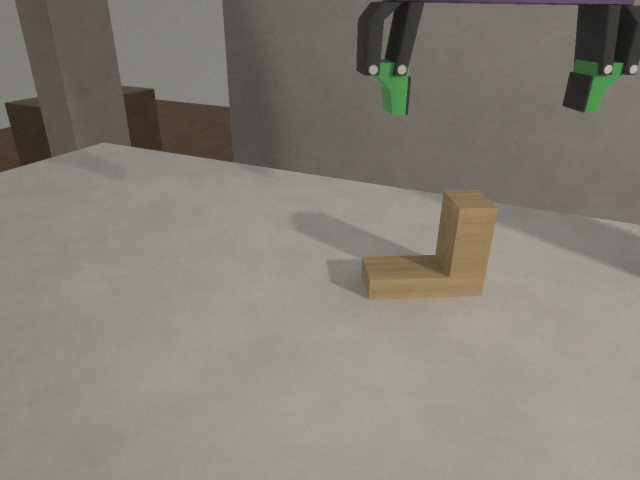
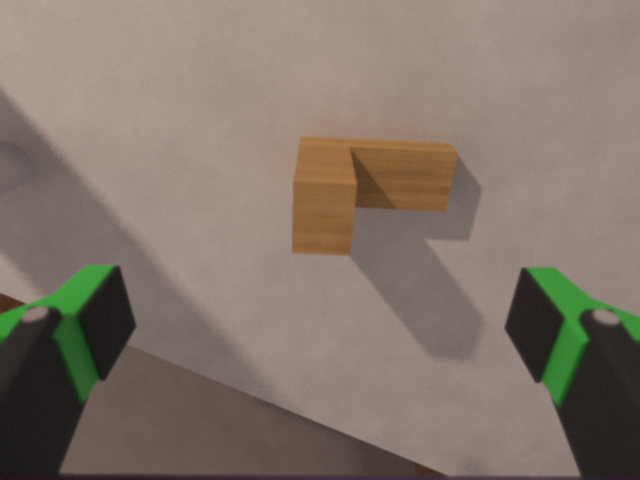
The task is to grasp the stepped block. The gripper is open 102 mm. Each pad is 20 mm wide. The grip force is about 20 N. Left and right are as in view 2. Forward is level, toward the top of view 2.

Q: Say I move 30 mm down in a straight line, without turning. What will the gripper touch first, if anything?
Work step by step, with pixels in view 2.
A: Path of the gripper's tip: [320, 297] to [320, 241]
Height above the table: 119 mm to 88 mm
Nothing is in the way.
Answer: Nothing
